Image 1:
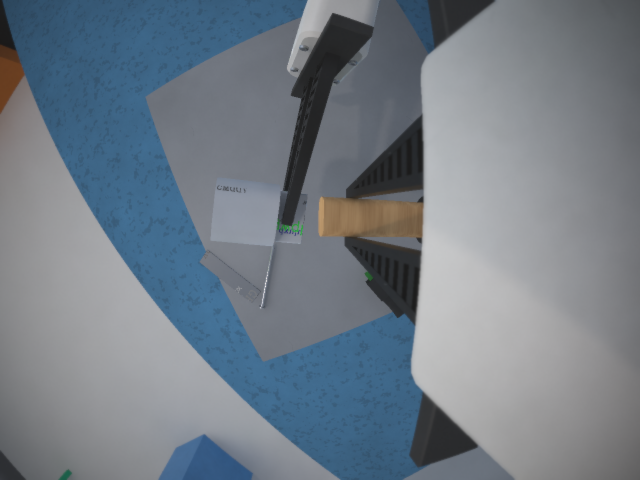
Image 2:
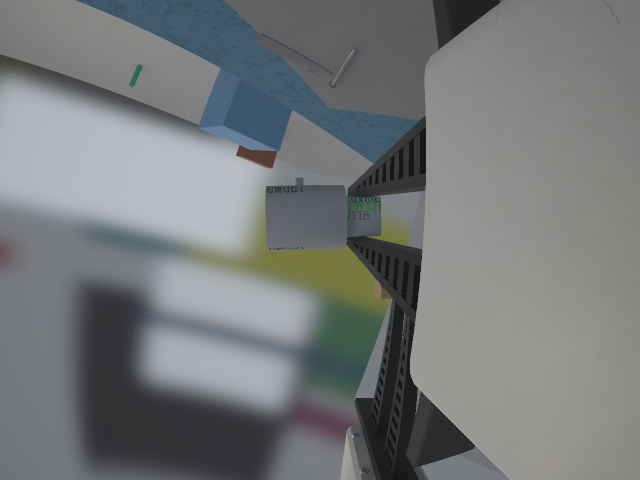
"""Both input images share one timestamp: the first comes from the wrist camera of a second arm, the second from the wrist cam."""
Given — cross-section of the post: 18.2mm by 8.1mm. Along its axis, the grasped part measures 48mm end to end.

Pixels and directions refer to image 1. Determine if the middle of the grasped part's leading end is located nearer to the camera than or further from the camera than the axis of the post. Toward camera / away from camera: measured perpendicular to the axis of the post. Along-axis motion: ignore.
Further
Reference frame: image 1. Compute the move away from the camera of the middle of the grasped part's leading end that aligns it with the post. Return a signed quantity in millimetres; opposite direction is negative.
-34.1
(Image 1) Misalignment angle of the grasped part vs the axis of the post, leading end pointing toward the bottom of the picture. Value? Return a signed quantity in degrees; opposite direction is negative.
5
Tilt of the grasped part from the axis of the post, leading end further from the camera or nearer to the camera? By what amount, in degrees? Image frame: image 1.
0 degrees
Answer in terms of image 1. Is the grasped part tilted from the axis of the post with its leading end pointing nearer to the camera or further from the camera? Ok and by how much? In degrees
0 degrees
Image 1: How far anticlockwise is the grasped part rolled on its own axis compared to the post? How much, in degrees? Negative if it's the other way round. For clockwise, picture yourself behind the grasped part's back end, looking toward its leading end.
-6
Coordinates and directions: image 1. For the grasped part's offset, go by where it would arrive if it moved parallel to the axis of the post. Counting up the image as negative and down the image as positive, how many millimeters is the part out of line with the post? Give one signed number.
+0.8 mm
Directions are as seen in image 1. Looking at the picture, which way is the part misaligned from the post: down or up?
Down
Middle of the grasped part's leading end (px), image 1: [300, 217]
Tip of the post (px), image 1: [321, 216]
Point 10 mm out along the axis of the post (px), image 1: [299, 216]
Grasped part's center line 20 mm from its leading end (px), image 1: [265, 213]
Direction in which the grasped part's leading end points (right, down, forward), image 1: [0.95, 0.09, 0.28]
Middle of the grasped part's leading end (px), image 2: [372, 216]
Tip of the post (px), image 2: [377, 289]
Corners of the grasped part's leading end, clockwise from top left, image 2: [364, 199], [381, 196], [381, 236], [365, 232]
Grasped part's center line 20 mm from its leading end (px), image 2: [330, 216]
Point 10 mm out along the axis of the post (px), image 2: [355, 290]
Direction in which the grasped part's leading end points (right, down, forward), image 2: [0.99, -0.03, 0.10]
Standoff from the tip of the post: 1.3 mm
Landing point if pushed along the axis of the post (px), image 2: [375, 215]
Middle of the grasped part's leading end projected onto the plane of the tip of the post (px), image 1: [303, 217]
